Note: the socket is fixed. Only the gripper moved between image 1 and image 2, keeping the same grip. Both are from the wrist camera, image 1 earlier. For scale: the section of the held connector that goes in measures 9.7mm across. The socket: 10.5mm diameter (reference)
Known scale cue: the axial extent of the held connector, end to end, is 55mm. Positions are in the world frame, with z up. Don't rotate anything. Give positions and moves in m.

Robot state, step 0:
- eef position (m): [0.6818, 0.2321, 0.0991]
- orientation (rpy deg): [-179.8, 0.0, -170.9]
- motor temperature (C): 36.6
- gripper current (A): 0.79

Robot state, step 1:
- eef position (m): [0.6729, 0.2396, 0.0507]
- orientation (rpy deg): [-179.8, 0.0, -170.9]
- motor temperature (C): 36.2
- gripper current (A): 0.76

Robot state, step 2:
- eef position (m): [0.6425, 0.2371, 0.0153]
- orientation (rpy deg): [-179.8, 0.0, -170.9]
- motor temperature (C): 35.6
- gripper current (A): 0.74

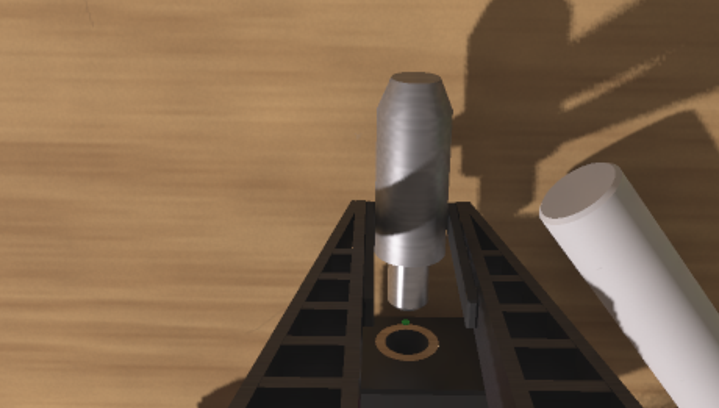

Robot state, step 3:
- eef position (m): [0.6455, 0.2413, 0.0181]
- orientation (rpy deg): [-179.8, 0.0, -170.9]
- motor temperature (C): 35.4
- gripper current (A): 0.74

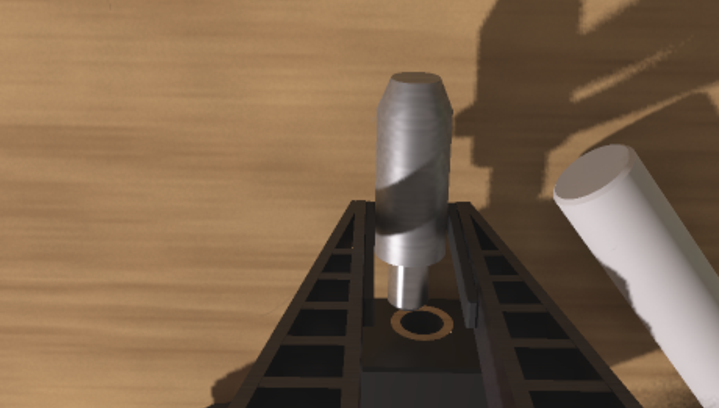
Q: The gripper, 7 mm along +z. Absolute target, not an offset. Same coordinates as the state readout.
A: [0.6455, 0.2413, 0.0251]
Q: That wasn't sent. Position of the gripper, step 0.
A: [0.6818, 0.2321, 0.0991]
